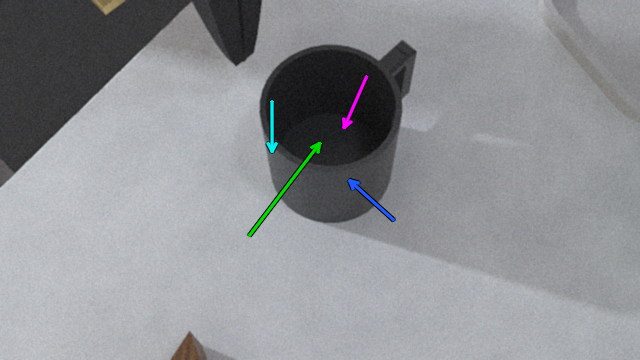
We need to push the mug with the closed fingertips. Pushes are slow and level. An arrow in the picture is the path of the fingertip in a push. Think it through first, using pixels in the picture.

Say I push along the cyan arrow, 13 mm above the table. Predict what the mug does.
Center of mass: (337, 136)
Path: (271, 101) to (272, 151)
Looking along the push, its line passes 42 mm right of the center of mass.
Pushing on the right turns it counterclockwise.
Answer: It slides, and turns counterclockwise by about 25° (seen from above).
